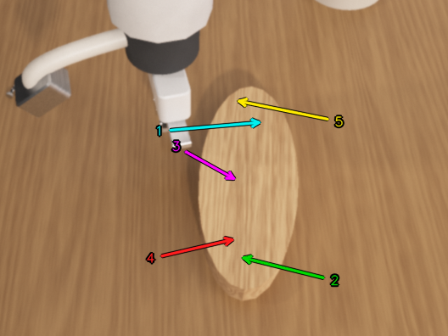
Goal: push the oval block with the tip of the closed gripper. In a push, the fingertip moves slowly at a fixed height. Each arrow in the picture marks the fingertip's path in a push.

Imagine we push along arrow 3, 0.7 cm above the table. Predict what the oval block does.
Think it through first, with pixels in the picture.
The push goes from [186, 151] to [233, 178].
In the picture, it goes mostly right.
The center of mass is at [247, 183].
The push's line passes through the center of mass.
Pushing right, through the center of mass, slides it with almost no turn.
Answer: It slides along with almost no turn.
